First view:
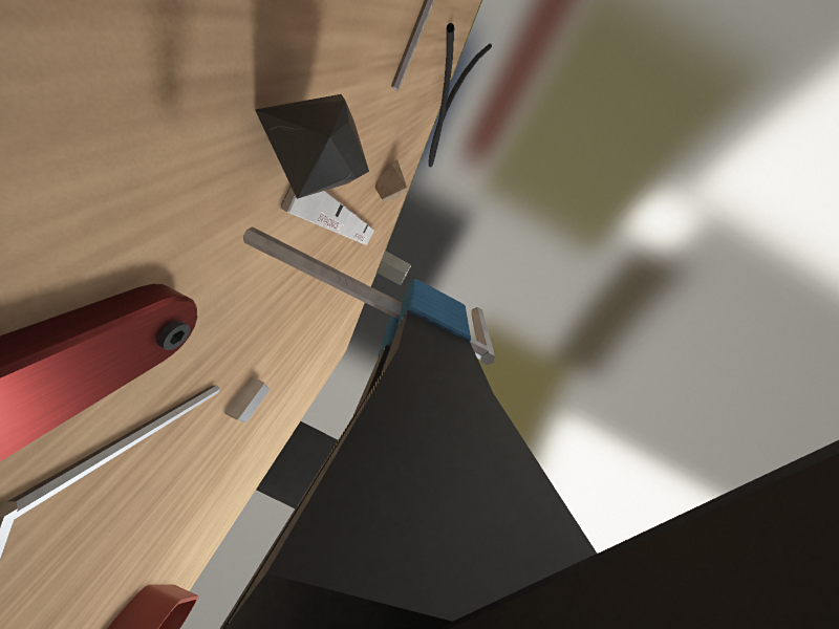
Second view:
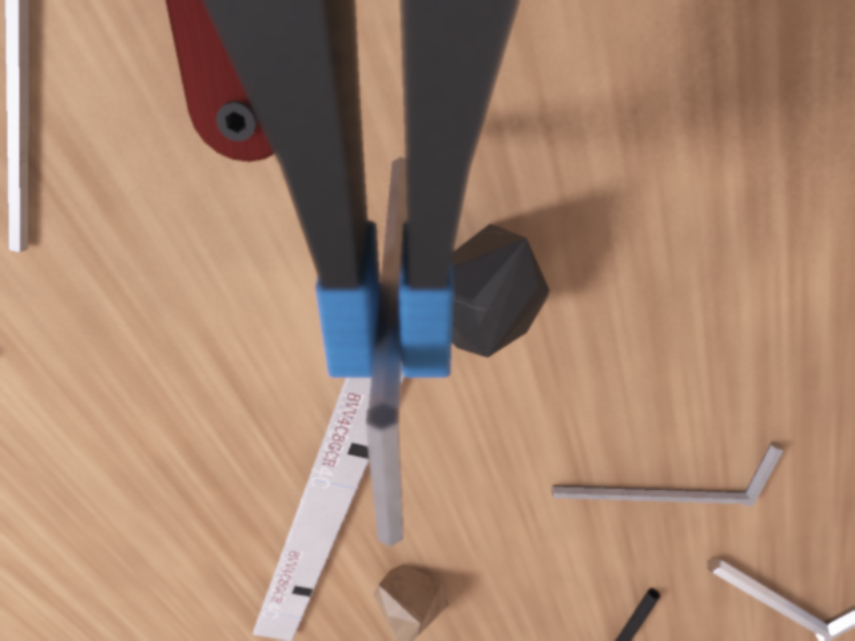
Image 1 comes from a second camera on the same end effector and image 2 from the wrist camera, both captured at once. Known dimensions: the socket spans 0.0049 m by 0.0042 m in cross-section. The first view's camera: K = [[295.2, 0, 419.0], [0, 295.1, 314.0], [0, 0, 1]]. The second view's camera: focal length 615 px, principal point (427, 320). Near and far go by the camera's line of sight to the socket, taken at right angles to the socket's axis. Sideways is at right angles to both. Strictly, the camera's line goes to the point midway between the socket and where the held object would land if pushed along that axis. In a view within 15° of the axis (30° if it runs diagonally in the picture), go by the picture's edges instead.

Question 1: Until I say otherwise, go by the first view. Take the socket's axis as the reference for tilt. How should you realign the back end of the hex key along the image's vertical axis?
Tilt it down
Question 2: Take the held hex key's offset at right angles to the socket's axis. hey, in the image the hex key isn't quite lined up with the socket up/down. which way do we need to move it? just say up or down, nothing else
down
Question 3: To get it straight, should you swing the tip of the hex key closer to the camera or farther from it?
farther
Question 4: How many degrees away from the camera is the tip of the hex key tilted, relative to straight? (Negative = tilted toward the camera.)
-8°
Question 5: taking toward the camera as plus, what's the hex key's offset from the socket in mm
+19.0 mm
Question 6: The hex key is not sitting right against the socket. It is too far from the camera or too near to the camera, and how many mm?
Too near to the camera, by 19.0 mm.
